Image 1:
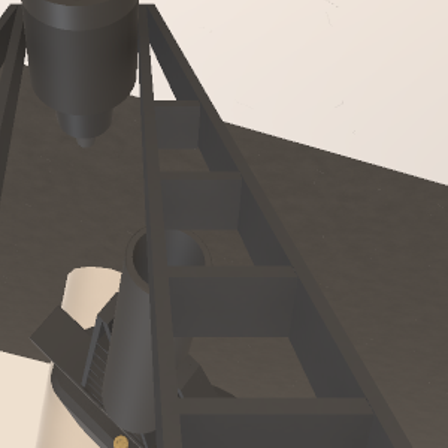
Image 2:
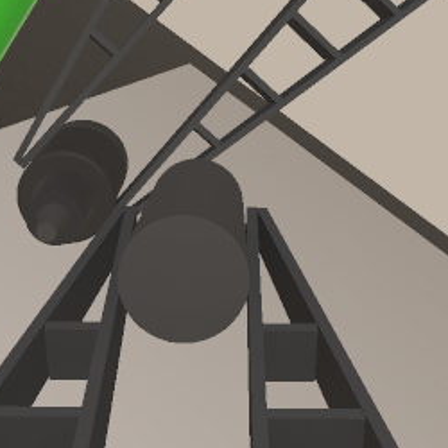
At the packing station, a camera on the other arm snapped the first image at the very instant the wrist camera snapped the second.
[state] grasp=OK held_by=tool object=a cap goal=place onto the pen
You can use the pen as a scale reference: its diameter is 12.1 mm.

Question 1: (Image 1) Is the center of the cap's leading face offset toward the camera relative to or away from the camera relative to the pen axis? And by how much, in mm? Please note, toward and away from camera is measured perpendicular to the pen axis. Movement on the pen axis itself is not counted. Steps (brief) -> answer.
Image 1: leading end at (168, 259), pen at (86, 140)
Image 2: leading end at (197, 203), pen at (46, 232)
Let g be the gap along the axis, d the offset away from image 1's camera, and s the offset to the right in image 1
s ≈ 16.1 mm
In image 1 it looks 21.7 mm out along the axis: 0.59 g - 0.81 d + 0.07 s = 21.7
In image 2 it looks -16.4 mm out along the axis: 0.38 g + 0.9 d + 0.19 s = -16.4
Solving: g = 3.3 mm, d = -23.0 mm
Answer: Toward, 23.0 mm

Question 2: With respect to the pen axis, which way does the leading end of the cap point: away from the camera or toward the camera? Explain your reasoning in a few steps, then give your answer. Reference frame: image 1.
Leading end at (168, 259)
50 mm back along its center line: (138, 393)
If it were straight, that would be at (158, 369)
The difference has a component of 24.6 px toward the camera
At about 4.71 px/mm, that's 24.6 / 4.71 = 5.2 mm
Its rear end leans asin(5.2 / 50) = 6° that way, so its leading end points away from the camera
Answer: Away

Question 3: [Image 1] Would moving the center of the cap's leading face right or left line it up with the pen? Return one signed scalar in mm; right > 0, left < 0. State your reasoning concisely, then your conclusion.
Leading end at (168, 259), pen at (86, 140)
Gap along the axis ≈ 3.6 mm
Pushed straight on, it lands at (169, 249)
Its miss has a component of 85.5 px right
Scale that way ≈ 5.33 px/mm
Offset = 85.5 / 5.33 = 16.0 mm
Answer: -16.0

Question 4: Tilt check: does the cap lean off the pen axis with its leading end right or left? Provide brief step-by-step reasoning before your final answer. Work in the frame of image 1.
Leading end at (168, 259)
50 mm back along its center line: (138, 393)
If it were straight, that would be at (158, 369)
The difference has a component of 19.7 px left
At about 4.52 px/mm, that's 19.7 / 4.52 = 4.4 mm
Its rear end leans asin(4.4 / 50) = 5° that way, so its leading end points right
Answer: Right
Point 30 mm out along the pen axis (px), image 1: (89, 220)
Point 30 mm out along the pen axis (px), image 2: (9, 301)
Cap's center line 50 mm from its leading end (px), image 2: (184, 277)
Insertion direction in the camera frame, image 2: [0.00, -0.30, 0.95]
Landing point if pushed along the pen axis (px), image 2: (197, 197)
